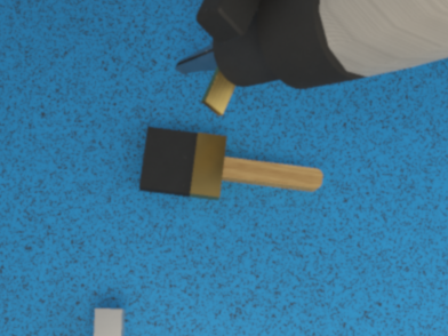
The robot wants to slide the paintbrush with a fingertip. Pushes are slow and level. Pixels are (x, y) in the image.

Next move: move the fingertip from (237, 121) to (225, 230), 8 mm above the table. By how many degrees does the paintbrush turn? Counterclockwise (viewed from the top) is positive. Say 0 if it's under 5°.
-51
